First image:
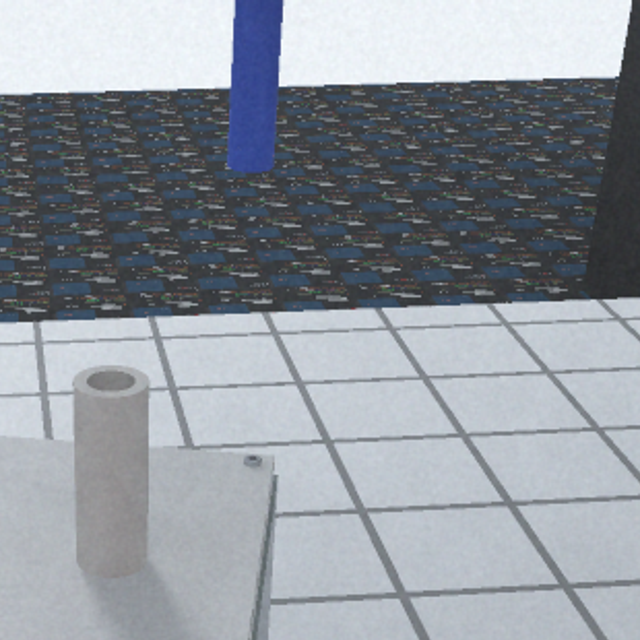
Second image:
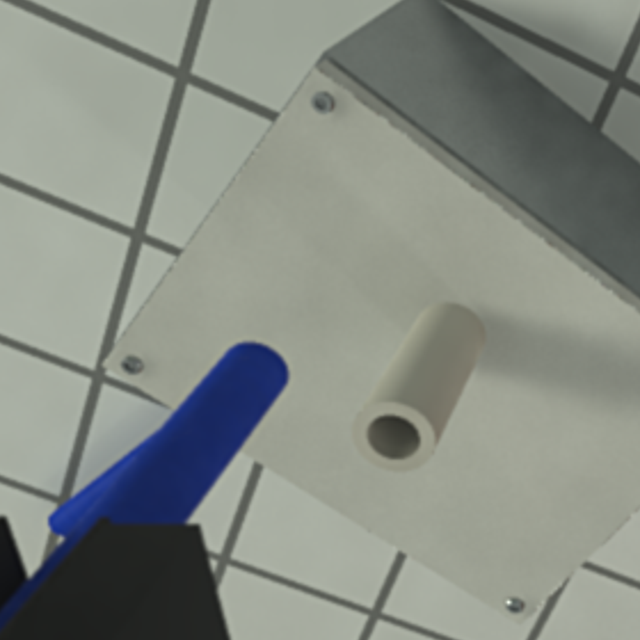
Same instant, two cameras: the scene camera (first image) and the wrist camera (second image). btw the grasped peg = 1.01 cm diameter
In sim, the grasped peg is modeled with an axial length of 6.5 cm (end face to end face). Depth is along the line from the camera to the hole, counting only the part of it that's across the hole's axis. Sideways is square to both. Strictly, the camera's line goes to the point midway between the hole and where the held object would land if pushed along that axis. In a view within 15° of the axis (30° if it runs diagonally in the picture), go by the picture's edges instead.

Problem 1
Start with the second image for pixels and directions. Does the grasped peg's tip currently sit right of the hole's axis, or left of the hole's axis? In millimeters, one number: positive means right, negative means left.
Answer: -25.7

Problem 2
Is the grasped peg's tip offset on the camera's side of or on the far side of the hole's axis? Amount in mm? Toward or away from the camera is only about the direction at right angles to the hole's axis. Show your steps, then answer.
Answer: The second image: tip at (255, 370), hole at (393, 437)
The first image: tip at (250, 165), hole at (110, 380)
Let g be the gap along the axis, d the offset away from the second image's camera, and s the offset to the right in the second image
s ≈ -25.7 mm
In the second image it looks -0.3 mm out along the axis: 0.6 g + 0.8 d + 0.07 s = -0.3
In the first image it looks 46.7 mm out along the axis: 0.91 g + 0.03 d - 0.42 s = 46.7
Solving: g = 40.4 mm, d = -28.4 mm
Final answer: Camera's side, 28.4 mm
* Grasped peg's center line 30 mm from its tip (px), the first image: (257, 23)
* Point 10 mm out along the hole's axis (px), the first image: (110, 338)
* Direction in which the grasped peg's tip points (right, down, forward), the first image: [0.00, 0.86, 0.51]
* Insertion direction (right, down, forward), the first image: [0.01, 0.87, 0.49]
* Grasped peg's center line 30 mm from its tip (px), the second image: (166, 481)
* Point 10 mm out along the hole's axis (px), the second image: (378, 465)
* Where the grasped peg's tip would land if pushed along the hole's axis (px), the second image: (344, 264)
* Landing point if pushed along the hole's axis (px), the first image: (242, 338)

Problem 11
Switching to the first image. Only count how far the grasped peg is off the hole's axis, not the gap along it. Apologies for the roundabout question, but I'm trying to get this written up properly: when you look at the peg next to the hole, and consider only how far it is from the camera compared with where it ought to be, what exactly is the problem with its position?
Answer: It's too far from the camera

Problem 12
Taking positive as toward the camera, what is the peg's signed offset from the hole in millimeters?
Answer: -24.8 mm
